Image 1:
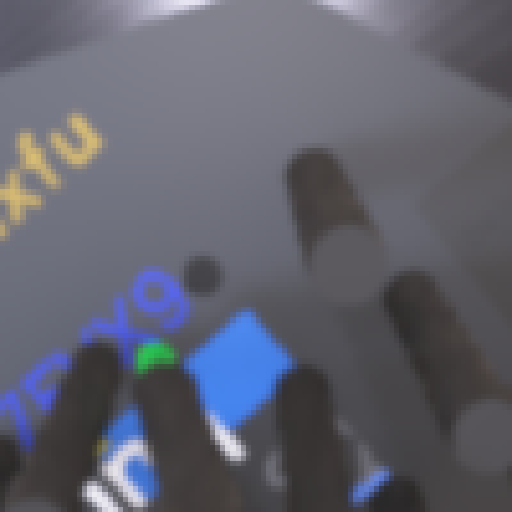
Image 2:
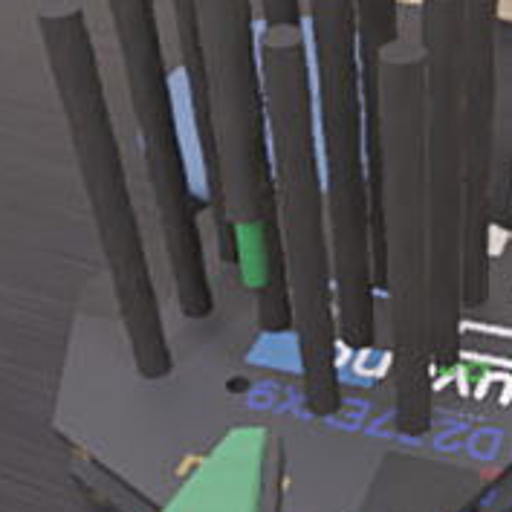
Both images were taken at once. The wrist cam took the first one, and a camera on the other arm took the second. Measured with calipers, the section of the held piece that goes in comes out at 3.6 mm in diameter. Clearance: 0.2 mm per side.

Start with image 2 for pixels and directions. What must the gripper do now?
Swing the held piece's rear end 8° to the near side, pivoting on its tip. Move the held piece 5.5 mm left and 2.3 mm to the far side. Then guide it straight in.
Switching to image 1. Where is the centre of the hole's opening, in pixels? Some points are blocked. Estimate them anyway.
(202, 275)
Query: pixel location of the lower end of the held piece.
(156, 361)
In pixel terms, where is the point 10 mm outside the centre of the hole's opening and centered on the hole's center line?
(200, 291)
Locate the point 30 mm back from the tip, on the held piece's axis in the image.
(188, 467)
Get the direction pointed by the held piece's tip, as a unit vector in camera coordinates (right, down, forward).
[-0.11, -0.43, 0.90]
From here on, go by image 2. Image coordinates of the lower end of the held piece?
(256, 280)
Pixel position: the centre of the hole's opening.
(237, 385)
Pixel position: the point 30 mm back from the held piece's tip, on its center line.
(227, 68)
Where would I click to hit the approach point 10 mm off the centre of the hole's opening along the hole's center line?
(228, 336)
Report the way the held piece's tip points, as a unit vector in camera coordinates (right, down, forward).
[0.04, 0.75, 0.66]
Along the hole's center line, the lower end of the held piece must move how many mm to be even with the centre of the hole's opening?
21.3 mm
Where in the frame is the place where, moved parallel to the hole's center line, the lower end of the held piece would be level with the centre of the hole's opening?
(273, 388)
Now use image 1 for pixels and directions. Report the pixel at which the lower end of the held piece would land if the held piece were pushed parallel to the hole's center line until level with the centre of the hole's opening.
(165, 319)
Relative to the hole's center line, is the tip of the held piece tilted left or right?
Left
